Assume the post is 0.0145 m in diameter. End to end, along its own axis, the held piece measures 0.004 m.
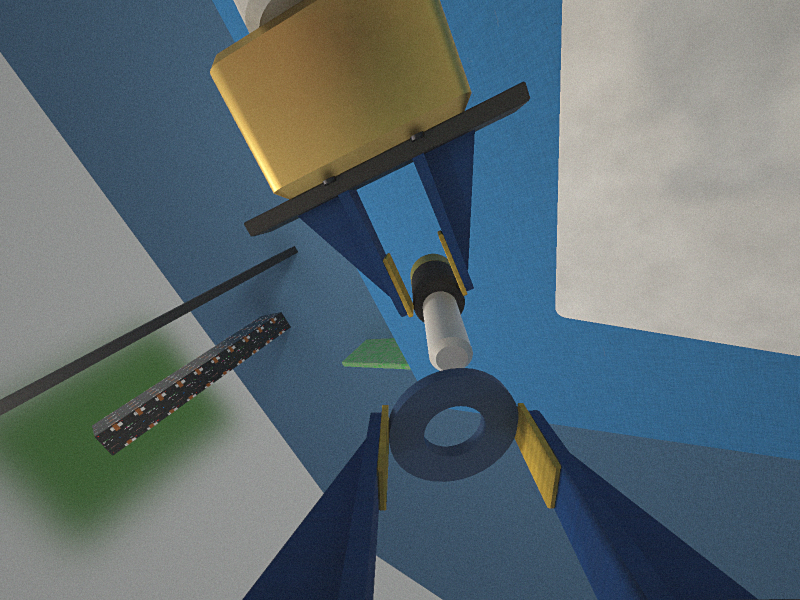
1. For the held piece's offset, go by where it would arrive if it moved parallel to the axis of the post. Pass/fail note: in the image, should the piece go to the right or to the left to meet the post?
To the right

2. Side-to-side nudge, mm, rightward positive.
4.2 mm

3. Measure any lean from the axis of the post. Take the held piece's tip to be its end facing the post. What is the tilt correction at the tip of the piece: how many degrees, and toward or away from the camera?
3° toward the camera

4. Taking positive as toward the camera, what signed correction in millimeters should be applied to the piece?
+14.8 mm

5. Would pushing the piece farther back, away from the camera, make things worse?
Yes

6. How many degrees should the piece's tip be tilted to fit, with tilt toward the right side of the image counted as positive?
9°

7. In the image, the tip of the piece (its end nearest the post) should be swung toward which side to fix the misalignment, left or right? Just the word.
right
